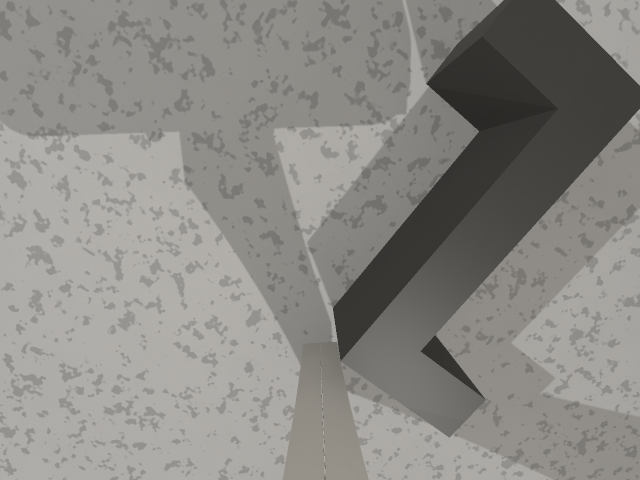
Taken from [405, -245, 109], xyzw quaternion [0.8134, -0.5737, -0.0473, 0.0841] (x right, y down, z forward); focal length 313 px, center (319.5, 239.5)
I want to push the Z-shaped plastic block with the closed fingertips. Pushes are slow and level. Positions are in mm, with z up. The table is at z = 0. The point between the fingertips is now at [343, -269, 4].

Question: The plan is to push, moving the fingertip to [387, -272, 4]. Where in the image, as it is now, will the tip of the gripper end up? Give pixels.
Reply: [371, 255]

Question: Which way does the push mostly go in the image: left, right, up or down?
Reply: up

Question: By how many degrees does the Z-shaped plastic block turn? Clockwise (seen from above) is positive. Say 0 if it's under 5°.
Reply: 12
